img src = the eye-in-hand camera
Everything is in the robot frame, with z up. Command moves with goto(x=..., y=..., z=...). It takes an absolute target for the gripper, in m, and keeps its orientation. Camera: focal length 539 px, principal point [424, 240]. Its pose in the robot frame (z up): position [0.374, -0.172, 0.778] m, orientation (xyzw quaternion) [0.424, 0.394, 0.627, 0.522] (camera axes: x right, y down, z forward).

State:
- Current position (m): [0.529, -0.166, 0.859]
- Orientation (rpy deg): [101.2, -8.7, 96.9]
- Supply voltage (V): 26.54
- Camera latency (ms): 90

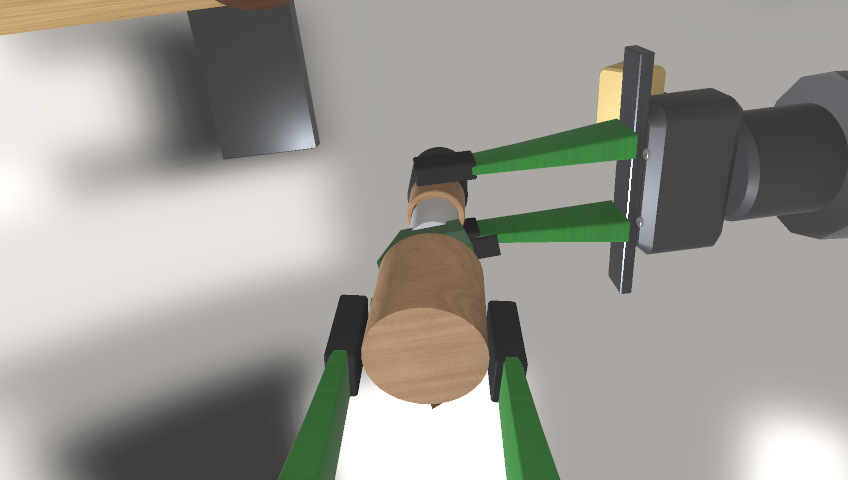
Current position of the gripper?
[0.529, -0.166, 0.859]

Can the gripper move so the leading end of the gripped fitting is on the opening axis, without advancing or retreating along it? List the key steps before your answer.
Now at [0.529, -0.166, 0.859]
Move by [0.001, -0.001, 0.005]
x: 0.529 + 0.001 = 0.530
y: -0.166 - 0.001 = -0.167
z: 0.859 + 0.005 = 0.864
Answer: goto(x=0.530, y=-0.167, z=0.864)
